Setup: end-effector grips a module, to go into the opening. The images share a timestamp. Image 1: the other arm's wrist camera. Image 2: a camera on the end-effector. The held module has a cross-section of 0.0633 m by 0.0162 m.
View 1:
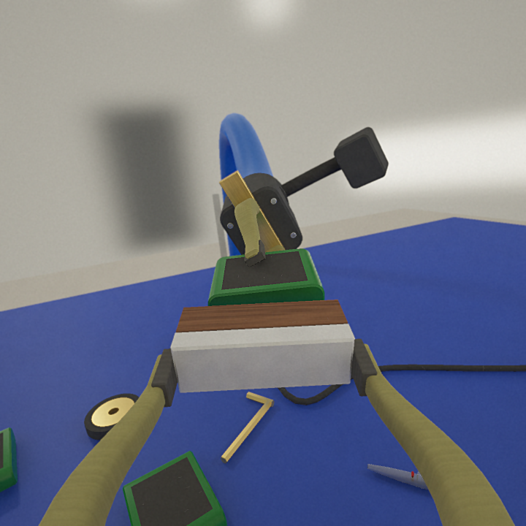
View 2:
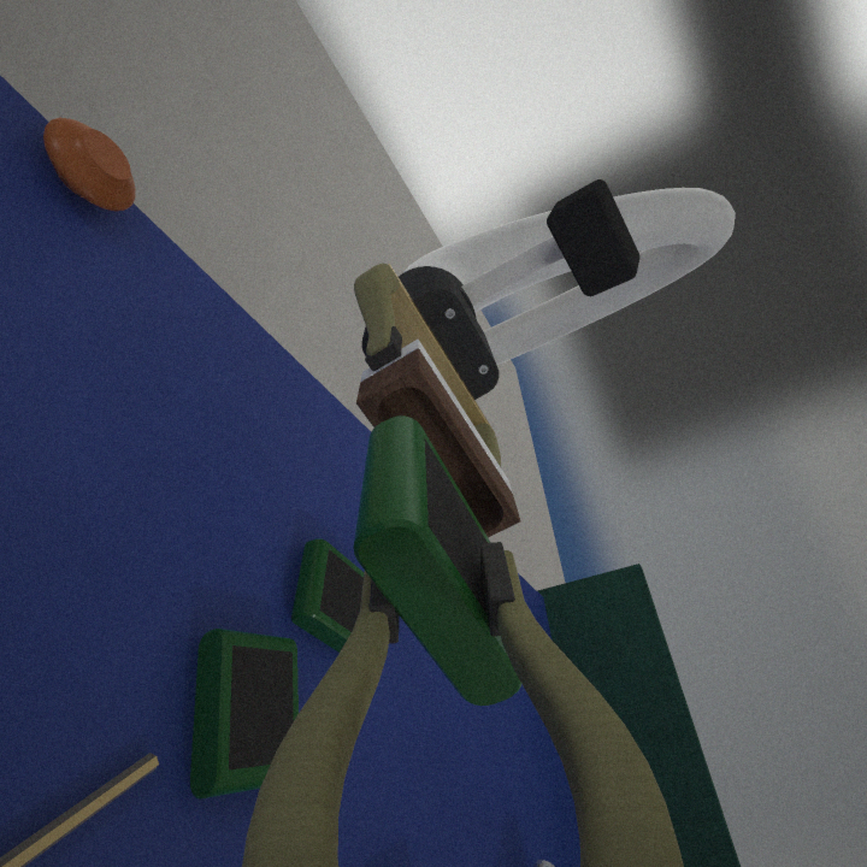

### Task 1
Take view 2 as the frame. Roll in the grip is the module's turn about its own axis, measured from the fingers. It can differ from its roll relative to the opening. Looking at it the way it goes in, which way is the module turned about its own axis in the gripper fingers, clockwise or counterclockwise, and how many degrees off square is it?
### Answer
24° counterclockwise
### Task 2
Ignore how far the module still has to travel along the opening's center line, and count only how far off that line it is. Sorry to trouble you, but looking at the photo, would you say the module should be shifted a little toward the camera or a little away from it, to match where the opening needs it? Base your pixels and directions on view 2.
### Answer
away
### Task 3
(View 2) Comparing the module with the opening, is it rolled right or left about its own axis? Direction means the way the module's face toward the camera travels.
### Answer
right
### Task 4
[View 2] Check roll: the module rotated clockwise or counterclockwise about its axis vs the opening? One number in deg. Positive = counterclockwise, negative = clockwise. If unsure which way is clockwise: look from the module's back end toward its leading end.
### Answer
-4
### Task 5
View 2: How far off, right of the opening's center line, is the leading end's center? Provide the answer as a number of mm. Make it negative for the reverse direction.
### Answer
-3.3
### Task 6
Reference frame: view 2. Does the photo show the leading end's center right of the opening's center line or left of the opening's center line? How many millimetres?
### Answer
left, 3.3 mm
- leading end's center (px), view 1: (266, 302)
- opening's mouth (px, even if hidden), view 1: (261, 324)
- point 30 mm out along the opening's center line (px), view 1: (260, 291)
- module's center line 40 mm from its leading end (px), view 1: (263, 269)
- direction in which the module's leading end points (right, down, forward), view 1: [0.03, 0.43, -0.90]
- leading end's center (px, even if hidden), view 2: (436, 500)
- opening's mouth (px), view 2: (443, 467)
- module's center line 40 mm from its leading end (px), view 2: (443, 595)
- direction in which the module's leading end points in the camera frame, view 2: [-0.03, -0.47, 0.88]
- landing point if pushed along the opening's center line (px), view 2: (433, 463)
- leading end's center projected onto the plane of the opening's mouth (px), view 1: (268, 327)
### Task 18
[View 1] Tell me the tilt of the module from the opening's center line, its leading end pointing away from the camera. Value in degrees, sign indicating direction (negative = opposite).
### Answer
0
